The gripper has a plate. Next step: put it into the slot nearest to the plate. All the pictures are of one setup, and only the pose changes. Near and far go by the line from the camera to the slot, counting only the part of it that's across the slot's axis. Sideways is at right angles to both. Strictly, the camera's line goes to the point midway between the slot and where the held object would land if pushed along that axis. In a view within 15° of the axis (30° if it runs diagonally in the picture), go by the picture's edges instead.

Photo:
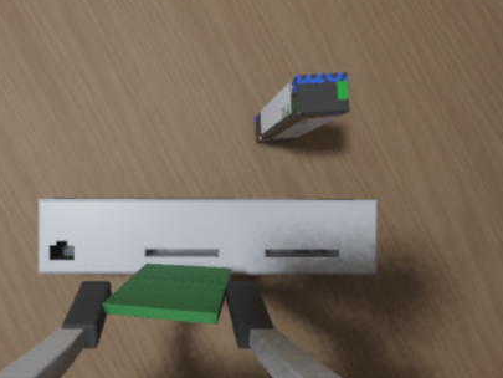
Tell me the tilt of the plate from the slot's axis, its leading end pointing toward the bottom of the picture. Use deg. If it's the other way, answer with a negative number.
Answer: -6.9

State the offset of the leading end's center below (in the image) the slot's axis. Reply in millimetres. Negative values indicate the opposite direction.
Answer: +2.6

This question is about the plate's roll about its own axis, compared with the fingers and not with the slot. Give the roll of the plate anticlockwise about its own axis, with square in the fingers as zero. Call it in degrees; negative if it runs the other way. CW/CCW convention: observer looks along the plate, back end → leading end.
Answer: +0.9

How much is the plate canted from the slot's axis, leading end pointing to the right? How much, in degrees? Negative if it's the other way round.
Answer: +13.7

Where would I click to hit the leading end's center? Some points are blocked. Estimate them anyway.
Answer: (187, 269)

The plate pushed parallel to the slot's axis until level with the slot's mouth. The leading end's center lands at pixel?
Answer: (185, 258)

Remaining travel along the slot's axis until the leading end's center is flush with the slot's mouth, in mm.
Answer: Hard to tell from nearly end-on: roughly 18 to 37 mm. A look from the side would settle it.

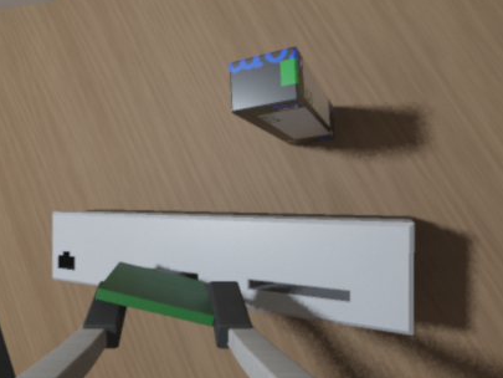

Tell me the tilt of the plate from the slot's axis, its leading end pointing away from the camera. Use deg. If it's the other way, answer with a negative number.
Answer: +28.2

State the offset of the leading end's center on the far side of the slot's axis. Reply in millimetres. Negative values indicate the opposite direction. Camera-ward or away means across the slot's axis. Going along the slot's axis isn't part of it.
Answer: -6.0

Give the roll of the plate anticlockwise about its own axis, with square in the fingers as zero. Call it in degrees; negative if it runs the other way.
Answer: -13.6

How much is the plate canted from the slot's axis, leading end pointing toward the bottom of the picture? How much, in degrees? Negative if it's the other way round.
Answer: -11.0

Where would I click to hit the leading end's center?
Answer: (160, 275)

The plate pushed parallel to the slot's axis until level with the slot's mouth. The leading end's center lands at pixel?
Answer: (172, 271)

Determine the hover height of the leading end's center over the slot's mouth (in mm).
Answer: 9.7

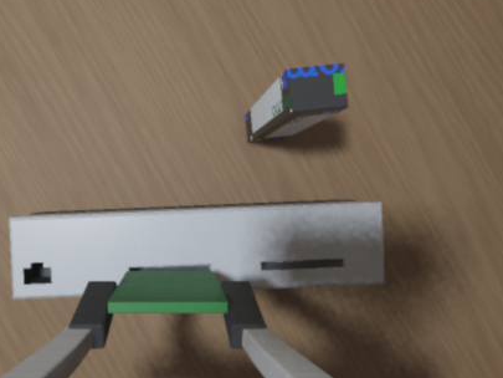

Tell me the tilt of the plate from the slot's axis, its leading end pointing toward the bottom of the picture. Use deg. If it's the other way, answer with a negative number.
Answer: 0.0

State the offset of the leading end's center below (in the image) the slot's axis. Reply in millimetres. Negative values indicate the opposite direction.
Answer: +0.1

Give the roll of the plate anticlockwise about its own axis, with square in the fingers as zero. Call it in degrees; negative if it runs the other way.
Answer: 0.0

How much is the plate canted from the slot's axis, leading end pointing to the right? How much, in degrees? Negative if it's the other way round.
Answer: 0.0

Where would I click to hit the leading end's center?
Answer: (169, 275)

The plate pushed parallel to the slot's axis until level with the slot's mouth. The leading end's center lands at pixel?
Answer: (169, 270)

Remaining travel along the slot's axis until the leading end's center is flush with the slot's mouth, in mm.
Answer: Hard to tell from nearly end-on: roughly 2 to 19 mm. A look from the side would settle it.
